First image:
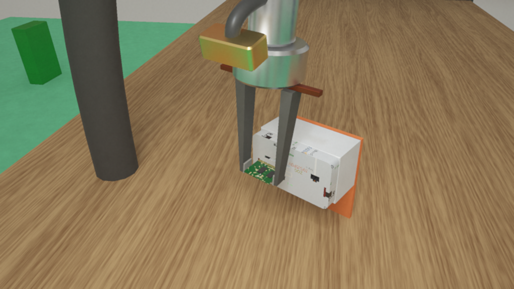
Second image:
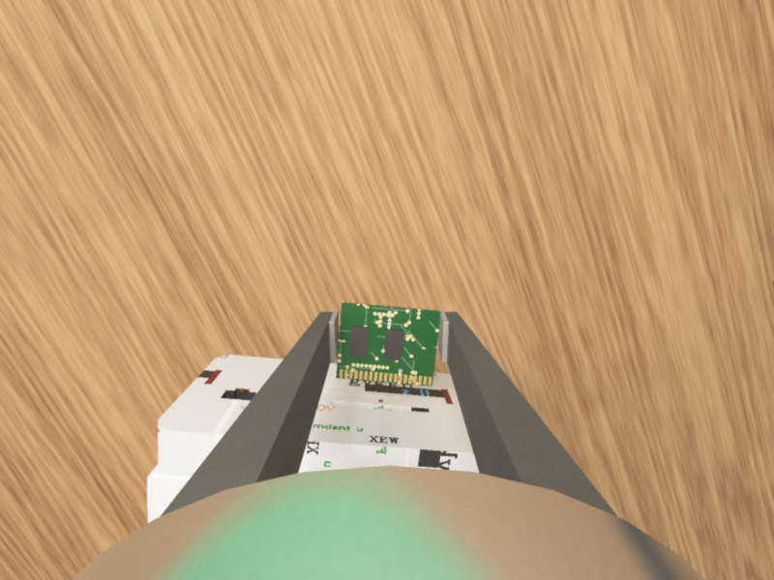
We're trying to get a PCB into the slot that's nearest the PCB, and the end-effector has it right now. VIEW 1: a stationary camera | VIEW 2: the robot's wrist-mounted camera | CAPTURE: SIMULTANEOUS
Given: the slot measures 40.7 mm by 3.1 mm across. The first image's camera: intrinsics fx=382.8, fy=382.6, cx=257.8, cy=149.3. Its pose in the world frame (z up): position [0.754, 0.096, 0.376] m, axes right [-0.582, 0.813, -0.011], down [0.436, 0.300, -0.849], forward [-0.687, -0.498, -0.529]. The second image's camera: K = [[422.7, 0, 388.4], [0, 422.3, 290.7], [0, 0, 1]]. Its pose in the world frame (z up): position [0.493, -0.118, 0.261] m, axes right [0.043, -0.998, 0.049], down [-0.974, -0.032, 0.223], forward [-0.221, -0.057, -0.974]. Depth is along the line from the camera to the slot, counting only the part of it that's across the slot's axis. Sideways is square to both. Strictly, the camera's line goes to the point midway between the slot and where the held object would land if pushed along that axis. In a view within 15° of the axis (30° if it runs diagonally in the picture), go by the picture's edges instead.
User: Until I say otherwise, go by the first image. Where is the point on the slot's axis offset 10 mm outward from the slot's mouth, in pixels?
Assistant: (272, 164)
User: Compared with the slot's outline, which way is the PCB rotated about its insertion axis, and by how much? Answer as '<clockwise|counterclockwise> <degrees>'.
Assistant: clockwise 3
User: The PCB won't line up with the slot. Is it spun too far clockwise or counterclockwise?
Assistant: It's spun 3° too far clockwise.
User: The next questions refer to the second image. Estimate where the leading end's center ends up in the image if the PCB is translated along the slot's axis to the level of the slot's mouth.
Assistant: (381, 406)
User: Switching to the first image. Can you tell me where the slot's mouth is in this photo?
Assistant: (276, 161)
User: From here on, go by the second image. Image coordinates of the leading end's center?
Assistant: (384, 381)
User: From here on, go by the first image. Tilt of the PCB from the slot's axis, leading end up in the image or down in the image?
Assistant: Up
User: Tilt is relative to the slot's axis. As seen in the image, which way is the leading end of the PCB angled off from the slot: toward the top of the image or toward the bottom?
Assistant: top
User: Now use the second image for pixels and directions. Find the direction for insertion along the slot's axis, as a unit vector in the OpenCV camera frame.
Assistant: [-0.11, 0.97, 0.22]
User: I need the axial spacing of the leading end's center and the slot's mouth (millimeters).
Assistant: 11.1 mm
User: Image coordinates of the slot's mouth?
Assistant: (380, 406)
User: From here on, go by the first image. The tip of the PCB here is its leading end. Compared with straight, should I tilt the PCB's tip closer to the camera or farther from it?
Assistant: Farther from the camera.
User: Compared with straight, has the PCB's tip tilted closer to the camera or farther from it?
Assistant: Closer to the camera.
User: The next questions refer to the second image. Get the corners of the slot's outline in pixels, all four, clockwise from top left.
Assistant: (331, 400), (429, 408), (430, 412), (331, 404)
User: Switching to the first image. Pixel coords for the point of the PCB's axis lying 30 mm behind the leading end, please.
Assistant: (256, 177)
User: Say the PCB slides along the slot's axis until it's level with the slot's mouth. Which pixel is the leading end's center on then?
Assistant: (276, 161)
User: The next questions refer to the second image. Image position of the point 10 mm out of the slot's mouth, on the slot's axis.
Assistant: (383, 384)
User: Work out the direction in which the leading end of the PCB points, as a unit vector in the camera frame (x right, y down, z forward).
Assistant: [-0.09, 0.98, 0.16]
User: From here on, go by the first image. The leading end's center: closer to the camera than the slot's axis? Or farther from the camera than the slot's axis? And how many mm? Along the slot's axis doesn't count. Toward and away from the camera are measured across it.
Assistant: Farther, 0.1 mm
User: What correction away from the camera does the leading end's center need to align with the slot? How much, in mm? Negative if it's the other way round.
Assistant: -0.1
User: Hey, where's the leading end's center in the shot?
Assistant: (271, 165)
